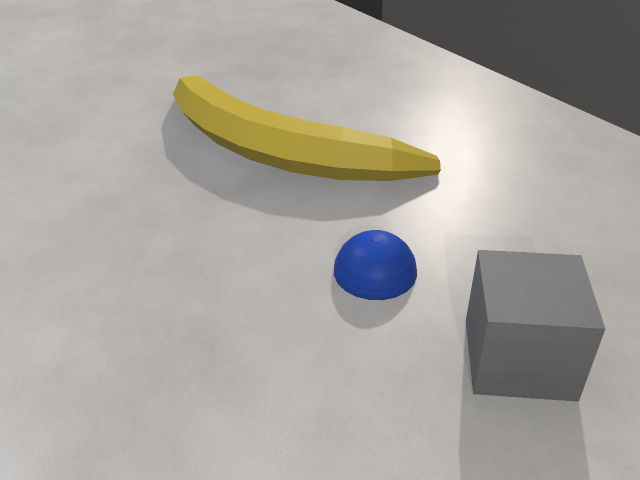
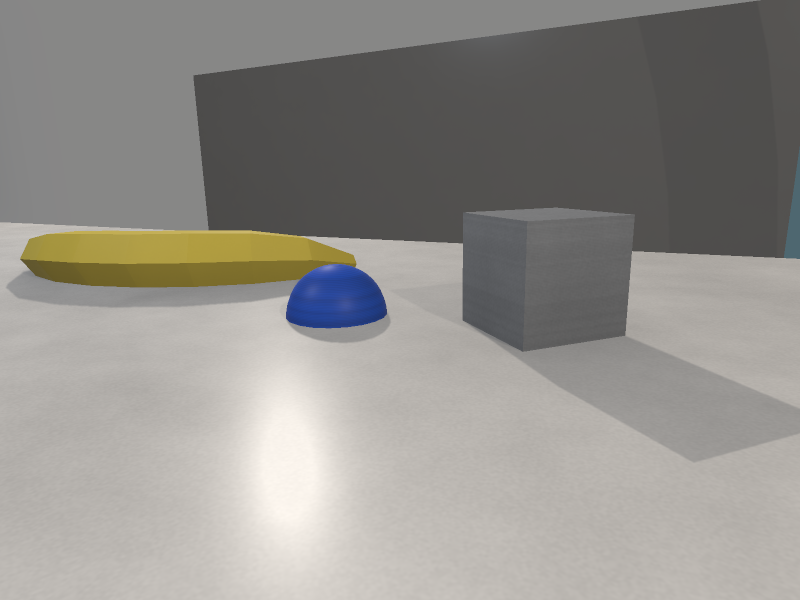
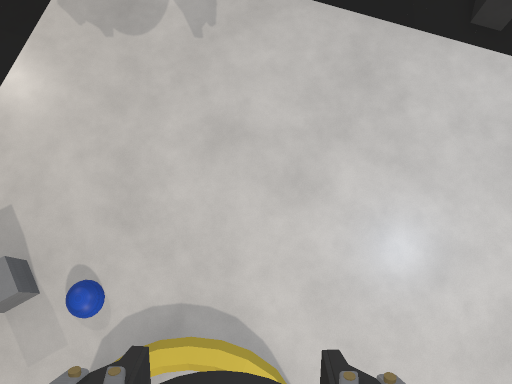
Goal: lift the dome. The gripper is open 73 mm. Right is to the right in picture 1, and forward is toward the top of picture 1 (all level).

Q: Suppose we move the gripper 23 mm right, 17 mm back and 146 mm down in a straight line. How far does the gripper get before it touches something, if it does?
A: All the way
